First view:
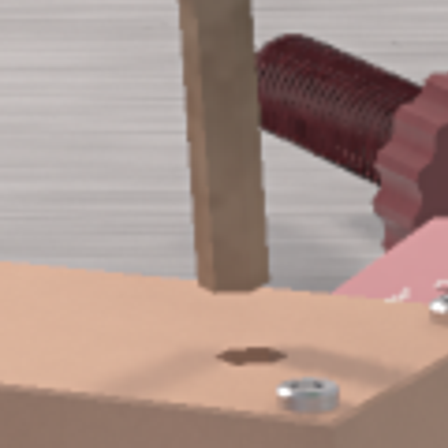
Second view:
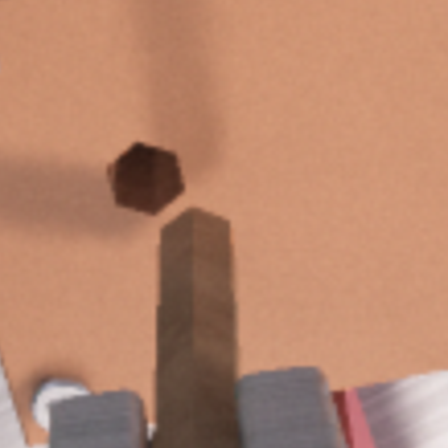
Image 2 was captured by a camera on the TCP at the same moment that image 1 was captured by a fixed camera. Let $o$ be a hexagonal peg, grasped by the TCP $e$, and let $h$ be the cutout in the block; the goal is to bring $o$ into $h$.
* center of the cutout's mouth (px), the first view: [251, 356]
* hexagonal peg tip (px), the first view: [233, 283]
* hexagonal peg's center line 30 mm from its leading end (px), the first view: [216, 21]
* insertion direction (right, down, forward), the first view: [0.06, 0.99, 0.15]
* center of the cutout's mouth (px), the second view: [145, 179]
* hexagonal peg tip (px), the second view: [197, 243]
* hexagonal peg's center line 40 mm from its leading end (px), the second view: [199, 438]
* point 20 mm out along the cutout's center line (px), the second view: [147, 275]
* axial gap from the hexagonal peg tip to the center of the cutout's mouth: 6.8 mm
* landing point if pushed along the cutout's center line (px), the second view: [196, 212]
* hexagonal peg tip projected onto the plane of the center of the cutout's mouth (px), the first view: [235, 342]
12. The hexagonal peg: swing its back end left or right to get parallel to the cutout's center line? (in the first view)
right
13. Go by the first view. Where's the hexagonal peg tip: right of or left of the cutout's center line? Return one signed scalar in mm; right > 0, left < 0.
-1.6
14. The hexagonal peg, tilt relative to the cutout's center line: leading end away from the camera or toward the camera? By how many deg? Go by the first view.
away, 4°
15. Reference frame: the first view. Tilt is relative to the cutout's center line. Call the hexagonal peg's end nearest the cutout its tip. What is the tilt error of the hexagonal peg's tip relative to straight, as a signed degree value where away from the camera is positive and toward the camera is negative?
+4°
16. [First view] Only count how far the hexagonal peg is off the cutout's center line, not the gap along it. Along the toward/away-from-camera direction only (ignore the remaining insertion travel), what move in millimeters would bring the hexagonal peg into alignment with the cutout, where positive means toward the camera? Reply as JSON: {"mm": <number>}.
{"mm": 5.9}
